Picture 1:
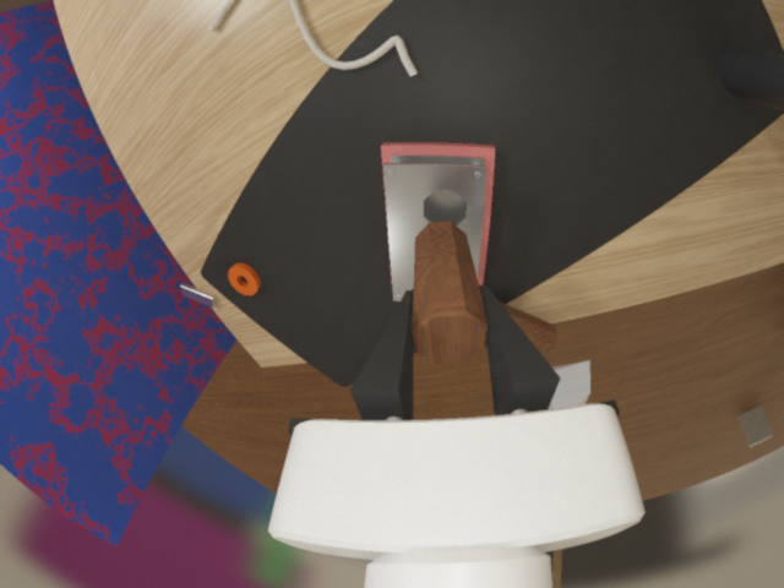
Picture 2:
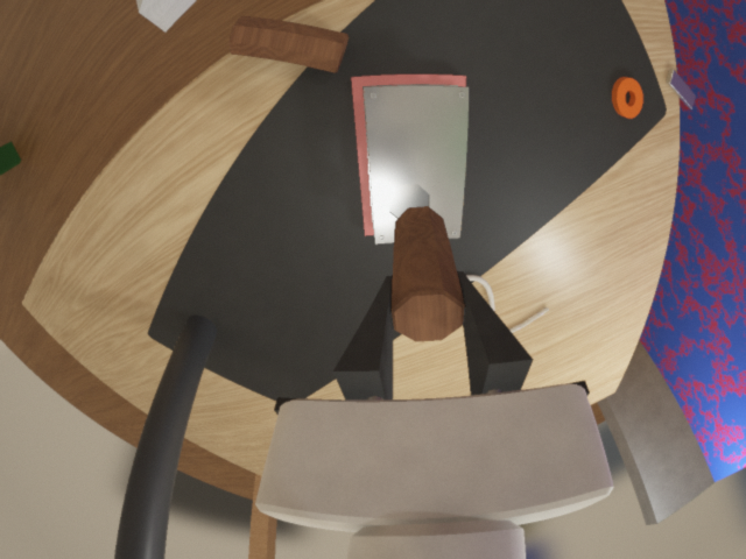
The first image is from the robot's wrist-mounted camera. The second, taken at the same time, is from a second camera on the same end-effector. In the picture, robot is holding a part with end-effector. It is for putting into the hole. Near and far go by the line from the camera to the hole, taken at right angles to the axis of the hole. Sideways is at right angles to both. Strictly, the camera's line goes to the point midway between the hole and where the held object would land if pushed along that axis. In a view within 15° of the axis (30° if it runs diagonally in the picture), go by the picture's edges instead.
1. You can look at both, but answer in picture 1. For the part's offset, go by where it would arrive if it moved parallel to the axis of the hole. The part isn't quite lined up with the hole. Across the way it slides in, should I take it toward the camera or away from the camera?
toward
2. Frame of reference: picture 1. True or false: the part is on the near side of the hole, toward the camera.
False
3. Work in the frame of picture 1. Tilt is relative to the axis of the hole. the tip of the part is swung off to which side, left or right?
left
